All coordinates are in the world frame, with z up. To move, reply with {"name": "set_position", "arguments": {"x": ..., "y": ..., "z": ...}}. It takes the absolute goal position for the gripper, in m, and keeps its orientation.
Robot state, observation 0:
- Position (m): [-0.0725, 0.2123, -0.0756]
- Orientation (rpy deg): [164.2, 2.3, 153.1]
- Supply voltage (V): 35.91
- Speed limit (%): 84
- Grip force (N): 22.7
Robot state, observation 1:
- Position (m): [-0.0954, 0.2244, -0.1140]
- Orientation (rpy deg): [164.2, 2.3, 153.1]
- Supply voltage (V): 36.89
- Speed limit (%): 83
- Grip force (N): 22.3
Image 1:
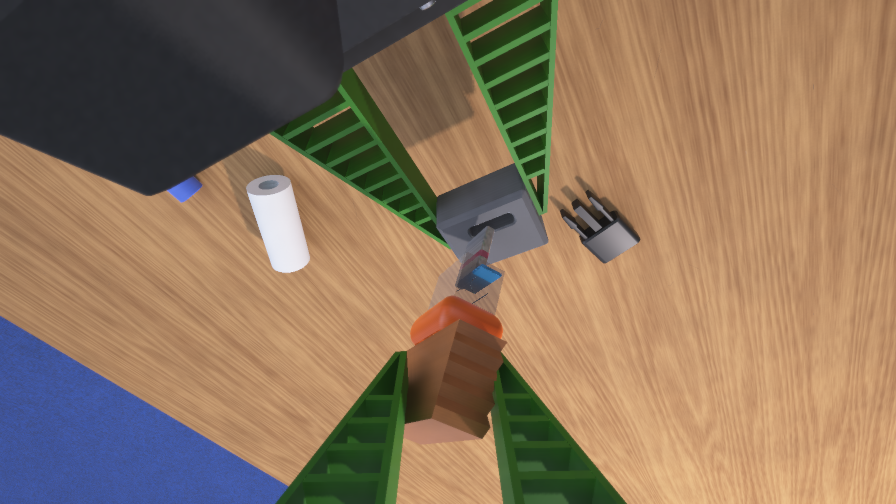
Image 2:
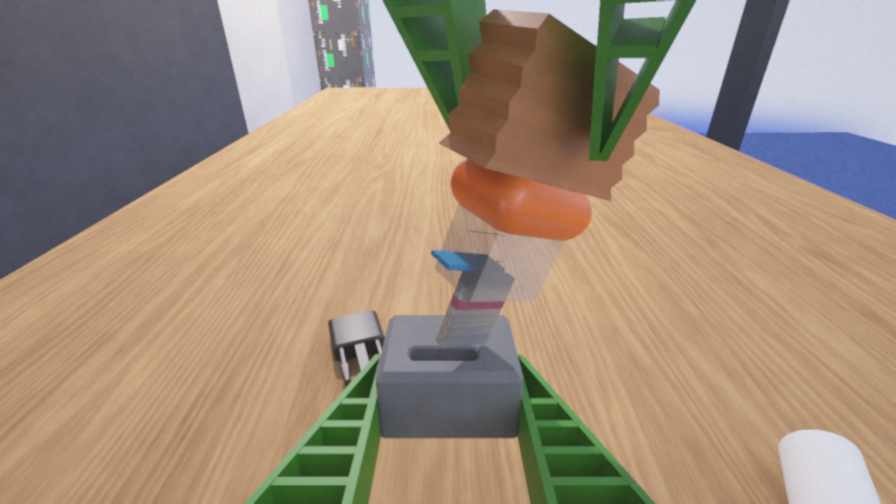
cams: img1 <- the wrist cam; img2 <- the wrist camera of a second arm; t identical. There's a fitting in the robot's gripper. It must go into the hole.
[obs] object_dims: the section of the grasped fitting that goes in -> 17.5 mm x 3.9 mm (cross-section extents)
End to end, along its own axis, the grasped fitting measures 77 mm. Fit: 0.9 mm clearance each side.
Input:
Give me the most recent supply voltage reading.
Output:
36.89 V

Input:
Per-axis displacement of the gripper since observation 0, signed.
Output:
[-0.0229, 0.0121, -0.0384]

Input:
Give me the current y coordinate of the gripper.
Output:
0.2244
